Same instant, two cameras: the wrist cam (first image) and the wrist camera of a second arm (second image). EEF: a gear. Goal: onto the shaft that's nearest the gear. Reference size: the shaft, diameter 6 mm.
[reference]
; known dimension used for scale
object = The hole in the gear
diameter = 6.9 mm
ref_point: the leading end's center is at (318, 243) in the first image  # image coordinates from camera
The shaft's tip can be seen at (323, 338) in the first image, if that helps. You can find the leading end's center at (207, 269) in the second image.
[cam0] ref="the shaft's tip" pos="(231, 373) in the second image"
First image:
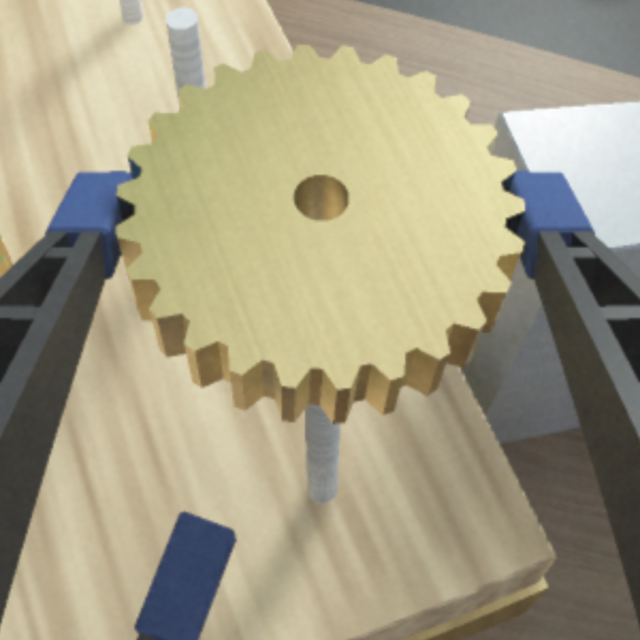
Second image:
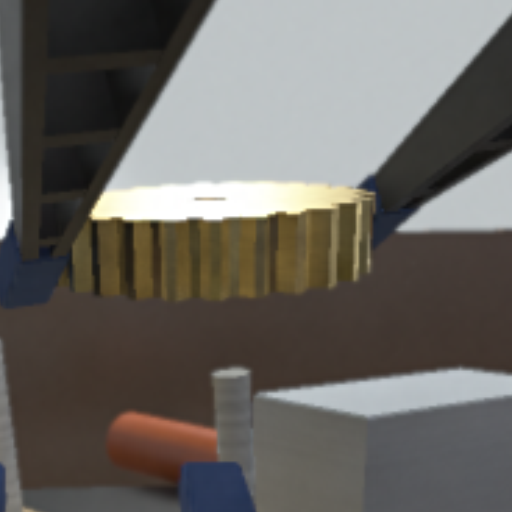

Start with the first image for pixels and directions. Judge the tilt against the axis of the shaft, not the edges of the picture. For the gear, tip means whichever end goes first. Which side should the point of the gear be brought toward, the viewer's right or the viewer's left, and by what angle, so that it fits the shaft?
The viewer's right, 2°
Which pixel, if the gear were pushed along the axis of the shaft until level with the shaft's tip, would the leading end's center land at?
(318, 307)
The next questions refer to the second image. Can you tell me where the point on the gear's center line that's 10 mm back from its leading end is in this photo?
(207, 206)
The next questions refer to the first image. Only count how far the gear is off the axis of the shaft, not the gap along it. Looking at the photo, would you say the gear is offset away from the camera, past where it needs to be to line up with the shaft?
Yes
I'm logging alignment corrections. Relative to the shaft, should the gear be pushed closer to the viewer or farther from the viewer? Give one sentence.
It should be pushed closer to the viewer.
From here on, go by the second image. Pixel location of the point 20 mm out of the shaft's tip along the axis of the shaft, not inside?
(224, 247)
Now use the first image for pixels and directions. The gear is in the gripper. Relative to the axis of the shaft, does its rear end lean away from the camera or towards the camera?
towards
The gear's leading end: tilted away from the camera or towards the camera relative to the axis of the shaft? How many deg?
away, 4 deg
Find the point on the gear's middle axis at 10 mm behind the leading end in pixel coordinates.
(321, 202)
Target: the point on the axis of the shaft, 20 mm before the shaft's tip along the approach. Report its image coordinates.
(323, 260)
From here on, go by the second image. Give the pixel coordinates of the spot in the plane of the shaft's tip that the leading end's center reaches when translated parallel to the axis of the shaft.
(214, 368)
